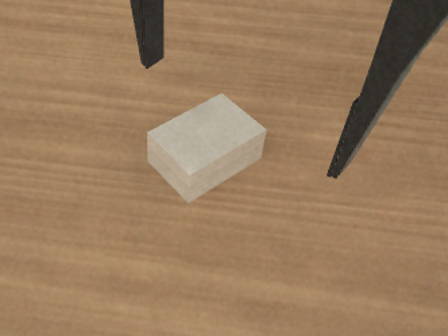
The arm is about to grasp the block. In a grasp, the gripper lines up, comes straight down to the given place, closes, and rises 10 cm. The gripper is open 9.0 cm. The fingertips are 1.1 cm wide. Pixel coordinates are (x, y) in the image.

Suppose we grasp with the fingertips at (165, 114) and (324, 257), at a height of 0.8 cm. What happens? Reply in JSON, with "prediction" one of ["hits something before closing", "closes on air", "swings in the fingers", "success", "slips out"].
{"prediction": "success"}
